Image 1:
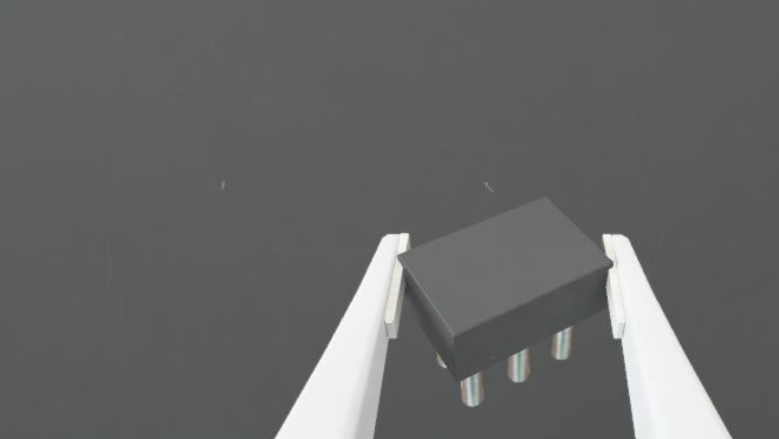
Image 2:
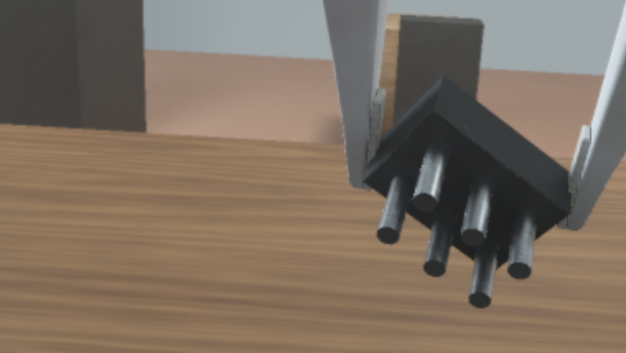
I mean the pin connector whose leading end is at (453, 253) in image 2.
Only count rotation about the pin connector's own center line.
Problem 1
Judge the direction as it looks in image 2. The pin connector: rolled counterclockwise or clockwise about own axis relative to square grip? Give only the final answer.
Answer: clockwise

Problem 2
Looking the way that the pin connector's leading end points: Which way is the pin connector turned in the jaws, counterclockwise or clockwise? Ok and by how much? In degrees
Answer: 31° counterclockwise

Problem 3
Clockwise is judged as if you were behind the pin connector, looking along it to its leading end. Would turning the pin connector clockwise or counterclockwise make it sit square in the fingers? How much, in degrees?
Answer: 31° clockwise

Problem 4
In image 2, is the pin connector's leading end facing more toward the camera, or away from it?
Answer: toward
